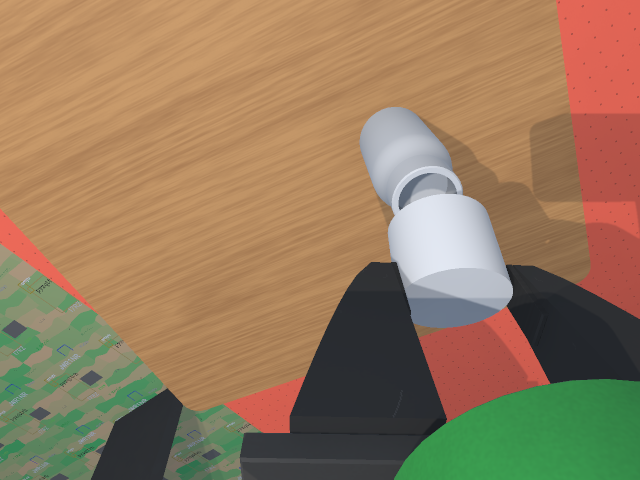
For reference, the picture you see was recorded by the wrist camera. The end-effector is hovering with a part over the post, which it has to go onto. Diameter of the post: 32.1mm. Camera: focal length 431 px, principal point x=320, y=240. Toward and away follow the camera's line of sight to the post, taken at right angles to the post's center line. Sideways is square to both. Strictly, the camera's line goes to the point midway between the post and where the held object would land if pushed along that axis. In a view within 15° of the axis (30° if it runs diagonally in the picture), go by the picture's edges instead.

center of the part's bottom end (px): x=437, y=228
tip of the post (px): x=427, y=200
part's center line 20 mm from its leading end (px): x=447, y=273
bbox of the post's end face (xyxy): [393, 168, 462, 230]
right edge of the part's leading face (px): x=486, y=211
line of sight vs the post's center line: 30°
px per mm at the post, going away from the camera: 1.9
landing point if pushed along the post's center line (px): x=414, y=188
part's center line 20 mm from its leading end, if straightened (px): x=453, y=258

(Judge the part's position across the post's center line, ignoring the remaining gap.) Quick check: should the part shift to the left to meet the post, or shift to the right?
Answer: It should shift to the right.

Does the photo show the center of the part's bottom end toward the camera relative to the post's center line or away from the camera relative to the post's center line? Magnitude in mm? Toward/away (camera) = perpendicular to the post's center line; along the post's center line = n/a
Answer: 8.4 mm toward

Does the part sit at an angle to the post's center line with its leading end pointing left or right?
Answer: right

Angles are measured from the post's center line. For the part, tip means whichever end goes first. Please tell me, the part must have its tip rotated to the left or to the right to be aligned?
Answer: To the left.

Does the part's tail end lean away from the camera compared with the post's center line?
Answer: yes

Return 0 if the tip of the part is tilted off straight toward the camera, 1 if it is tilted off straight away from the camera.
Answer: 0
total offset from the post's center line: 8.7 mm
